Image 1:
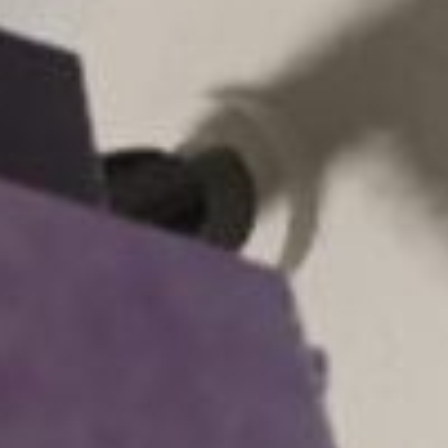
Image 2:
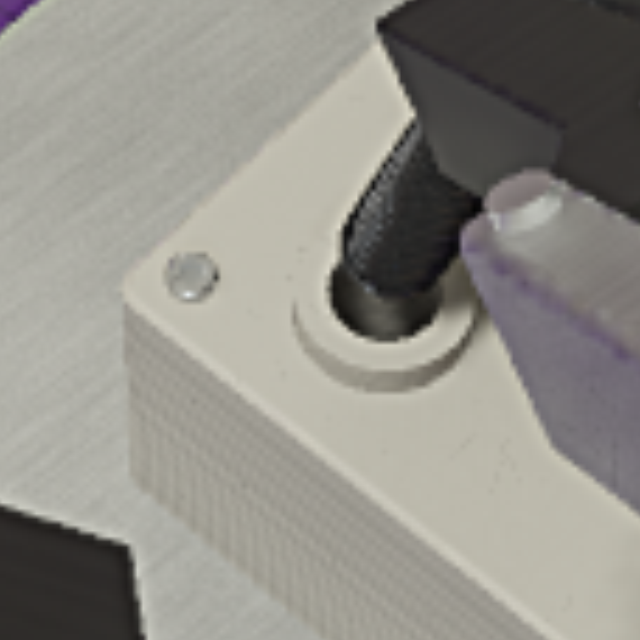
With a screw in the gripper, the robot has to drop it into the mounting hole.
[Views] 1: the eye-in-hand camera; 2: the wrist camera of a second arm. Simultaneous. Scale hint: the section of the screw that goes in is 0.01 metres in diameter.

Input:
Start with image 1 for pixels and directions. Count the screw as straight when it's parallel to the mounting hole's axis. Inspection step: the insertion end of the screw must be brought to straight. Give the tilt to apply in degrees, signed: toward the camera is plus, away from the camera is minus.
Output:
16°

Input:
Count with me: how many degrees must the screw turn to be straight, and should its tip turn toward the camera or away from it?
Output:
16 degrees, toward the camera.
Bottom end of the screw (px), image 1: (153, 207)
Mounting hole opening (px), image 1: (205, 201)
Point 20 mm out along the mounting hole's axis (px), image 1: (39, 219)
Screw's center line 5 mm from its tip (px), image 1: (127, 212)
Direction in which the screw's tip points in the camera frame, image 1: [0.45, 0.07, 0.89]
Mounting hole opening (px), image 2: (385, 291)
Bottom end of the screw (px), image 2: (389, 253)
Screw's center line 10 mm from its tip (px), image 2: (426, 202)
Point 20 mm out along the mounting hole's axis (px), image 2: (397, 170)
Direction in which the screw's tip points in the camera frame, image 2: [-0.22, 0.45, 0.86]
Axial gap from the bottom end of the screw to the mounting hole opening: 6.8 mm
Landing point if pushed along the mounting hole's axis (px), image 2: (385, 292)
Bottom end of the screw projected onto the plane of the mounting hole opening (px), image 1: (206, 201)
